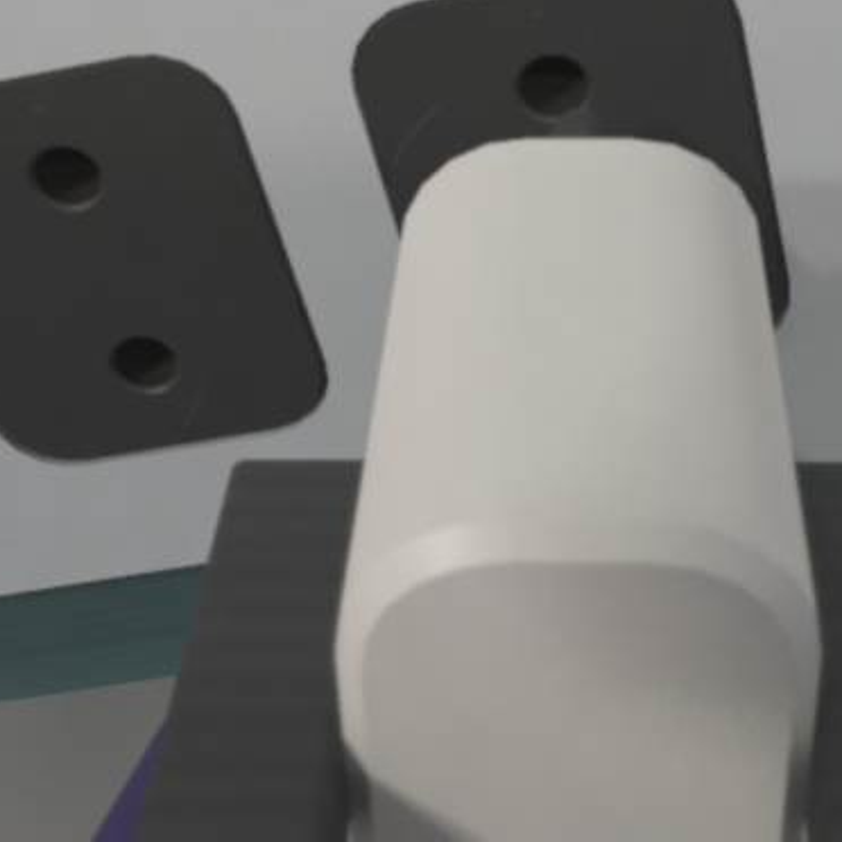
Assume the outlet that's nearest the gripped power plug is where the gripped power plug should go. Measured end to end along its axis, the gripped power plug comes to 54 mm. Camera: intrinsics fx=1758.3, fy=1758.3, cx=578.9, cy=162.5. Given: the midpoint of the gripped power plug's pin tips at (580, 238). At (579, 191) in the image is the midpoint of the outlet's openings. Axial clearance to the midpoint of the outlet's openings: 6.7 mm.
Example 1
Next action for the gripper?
Twist the gripped power plug 12° anticlockwise, as seen from its rear end. Then push it straight in.
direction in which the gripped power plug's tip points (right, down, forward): [0.00, -0.51, 0.86]
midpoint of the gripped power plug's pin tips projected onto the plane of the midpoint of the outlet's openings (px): (580, 192)
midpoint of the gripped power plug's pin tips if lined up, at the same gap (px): (578, 237)
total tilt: 0°
